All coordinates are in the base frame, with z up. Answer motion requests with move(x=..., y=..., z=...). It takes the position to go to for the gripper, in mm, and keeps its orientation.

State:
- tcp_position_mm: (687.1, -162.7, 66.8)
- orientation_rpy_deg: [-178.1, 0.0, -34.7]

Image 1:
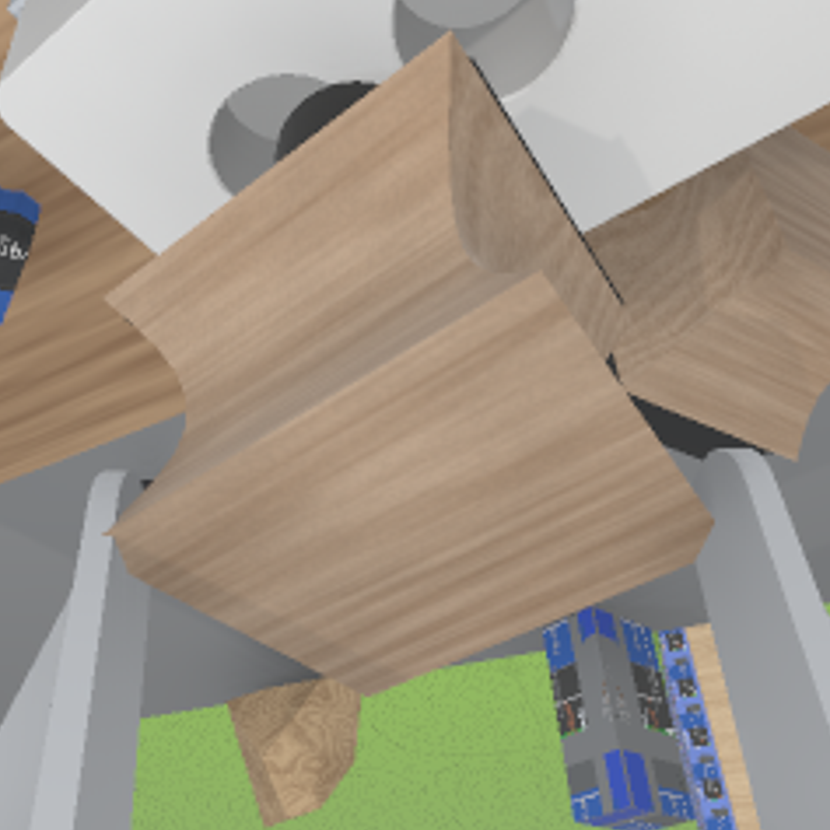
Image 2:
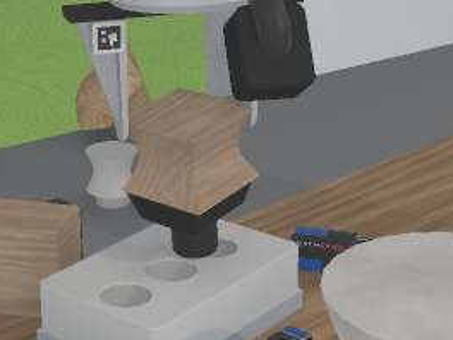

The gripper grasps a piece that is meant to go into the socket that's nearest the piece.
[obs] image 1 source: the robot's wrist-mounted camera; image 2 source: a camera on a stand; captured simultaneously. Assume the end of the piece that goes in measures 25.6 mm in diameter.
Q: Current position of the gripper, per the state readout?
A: (687.1, -162.7, 66.8)

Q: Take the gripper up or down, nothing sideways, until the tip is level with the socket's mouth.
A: move(x=687.1, y=-162.7, z=65.5)
